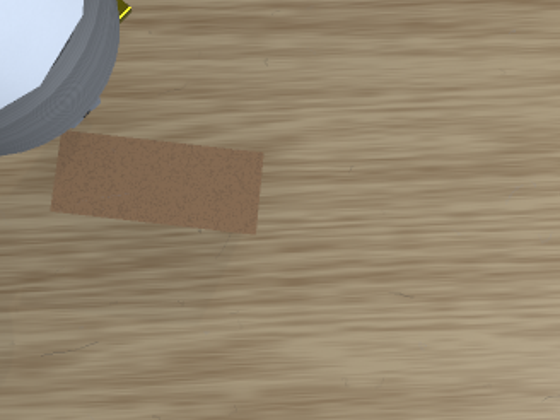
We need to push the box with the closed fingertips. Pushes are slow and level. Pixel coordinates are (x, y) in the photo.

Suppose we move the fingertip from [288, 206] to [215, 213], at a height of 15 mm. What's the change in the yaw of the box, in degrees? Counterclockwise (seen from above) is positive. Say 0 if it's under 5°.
-19
